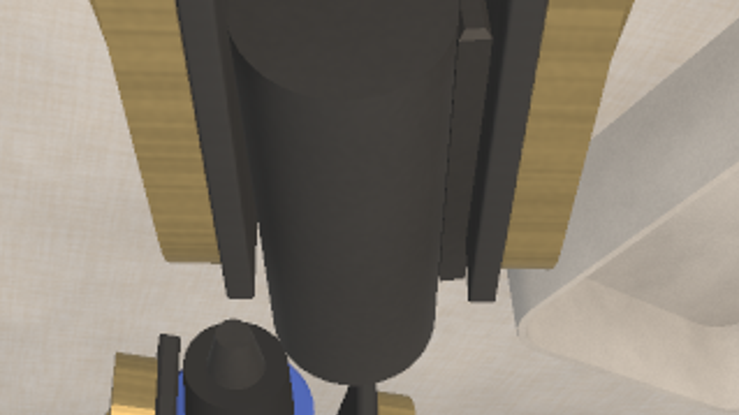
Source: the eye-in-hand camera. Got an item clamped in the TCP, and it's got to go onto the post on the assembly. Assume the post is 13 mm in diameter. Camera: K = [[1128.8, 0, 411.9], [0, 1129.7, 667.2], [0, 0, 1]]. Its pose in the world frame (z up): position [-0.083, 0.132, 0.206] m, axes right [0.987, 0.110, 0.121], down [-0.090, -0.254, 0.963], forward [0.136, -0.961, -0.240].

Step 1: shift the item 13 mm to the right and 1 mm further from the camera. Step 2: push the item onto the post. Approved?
Not yet. That move goes the wrong way. Swing the item's back end 4 degrees to the right and 3 degrees further from the camera, pivoting on its leading end. Move the item 13 mm to the left and 1 mm further from the camera. Then slide it straight on.
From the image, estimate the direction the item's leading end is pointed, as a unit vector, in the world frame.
[0.08, -1.00, 0.04]
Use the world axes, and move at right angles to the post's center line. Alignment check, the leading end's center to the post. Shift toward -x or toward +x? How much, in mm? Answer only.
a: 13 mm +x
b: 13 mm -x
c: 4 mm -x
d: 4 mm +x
b
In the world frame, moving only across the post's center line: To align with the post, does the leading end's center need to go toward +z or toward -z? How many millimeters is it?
-z, 3 mm
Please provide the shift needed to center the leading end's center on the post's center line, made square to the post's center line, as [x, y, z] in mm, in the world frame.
[-12.5, -0.2, -2.6]
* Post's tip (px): (233, 334)
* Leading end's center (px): (354, 315)
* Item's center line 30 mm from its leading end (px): (345, 91)
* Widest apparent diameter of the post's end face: 37 px
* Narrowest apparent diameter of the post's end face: 30 px
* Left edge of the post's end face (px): (215, 333)
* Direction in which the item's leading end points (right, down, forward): [-0.03, 0.29, 0.96]
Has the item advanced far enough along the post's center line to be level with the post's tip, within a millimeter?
No
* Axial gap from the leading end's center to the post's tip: 6 mm
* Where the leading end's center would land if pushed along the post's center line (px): (351, 348)
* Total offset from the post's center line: 13 mm
